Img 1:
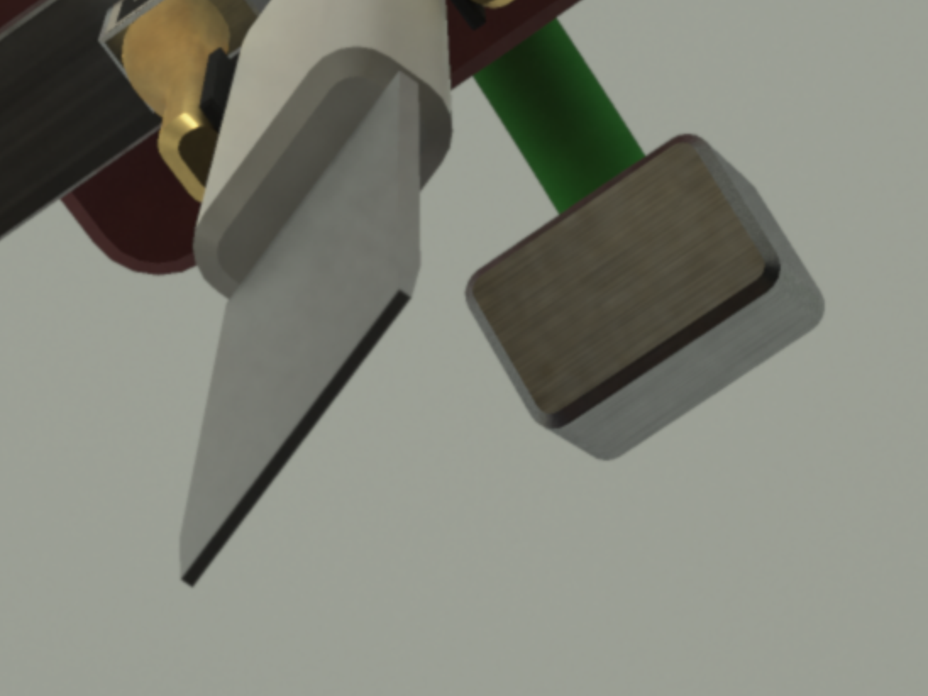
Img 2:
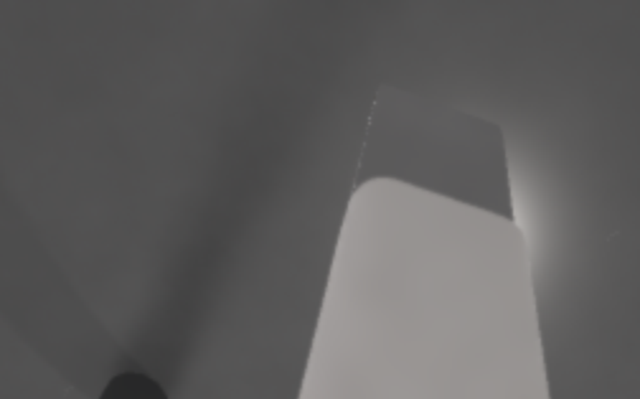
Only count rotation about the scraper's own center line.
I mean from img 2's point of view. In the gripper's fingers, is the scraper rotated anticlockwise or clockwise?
Clockwise
